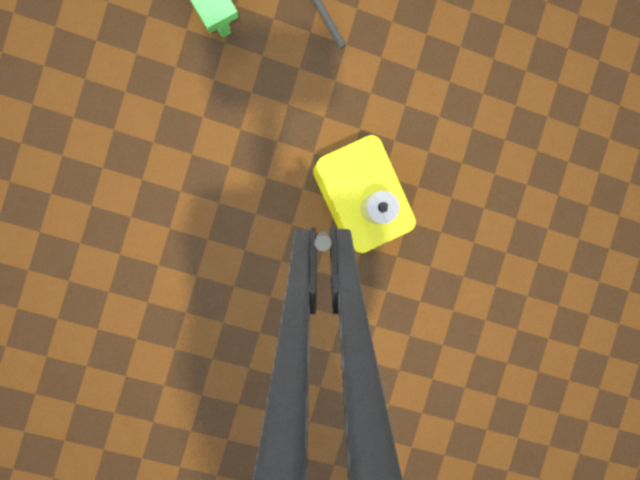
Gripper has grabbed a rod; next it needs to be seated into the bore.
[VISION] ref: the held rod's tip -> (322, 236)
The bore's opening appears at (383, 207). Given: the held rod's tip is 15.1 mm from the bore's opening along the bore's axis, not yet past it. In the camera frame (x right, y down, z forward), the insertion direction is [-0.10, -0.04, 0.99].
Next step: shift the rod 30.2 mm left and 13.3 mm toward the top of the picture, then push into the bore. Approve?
No. That move goes the wrong way. Swing the rod's tail end 6.2° right, pivoting on its leading end. Move the rod 30.2 mm right and 13.3 mm toward the top of the picture. Then guide it straight in.
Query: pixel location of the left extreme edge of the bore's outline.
(377, 207)
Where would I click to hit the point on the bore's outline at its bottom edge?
(383, 212)
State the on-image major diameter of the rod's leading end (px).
10 px
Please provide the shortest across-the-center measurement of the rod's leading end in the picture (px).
10 px
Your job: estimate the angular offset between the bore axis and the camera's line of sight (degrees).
14.9°
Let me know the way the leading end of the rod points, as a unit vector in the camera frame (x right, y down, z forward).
[0.01, -0.03, 1.00]
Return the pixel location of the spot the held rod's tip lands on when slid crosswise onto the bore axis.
(392, 205)
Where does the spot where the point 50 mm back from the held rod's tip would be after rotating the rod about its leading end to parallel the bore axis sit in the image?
(340, 241)
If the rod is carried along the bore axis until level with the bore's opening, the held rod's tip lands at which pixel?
(319, 235)
